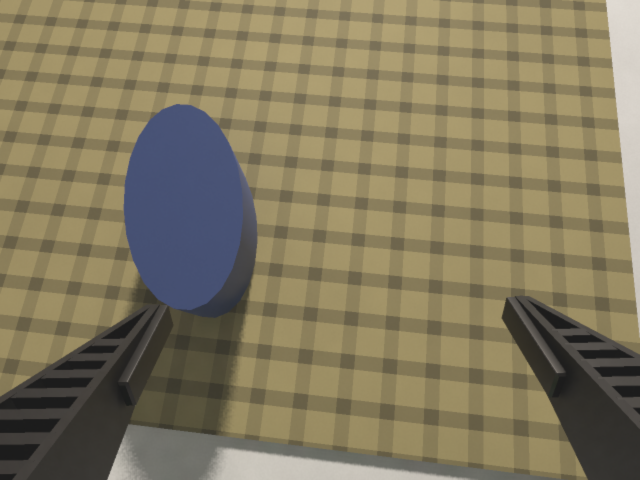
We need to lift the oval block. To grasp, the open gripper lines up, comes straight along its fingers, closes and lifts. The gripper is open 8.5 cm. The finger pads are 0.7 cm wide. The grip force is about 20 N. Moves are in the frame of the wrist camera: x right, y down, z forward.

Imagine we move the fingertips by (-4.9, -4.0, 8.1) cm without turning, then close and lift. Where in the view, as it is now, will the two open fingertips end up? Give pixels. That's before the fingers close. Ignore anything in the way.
(128, 195) and (314, 190)

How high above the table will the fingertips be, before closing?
1.0 cm

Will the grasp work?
Yes.
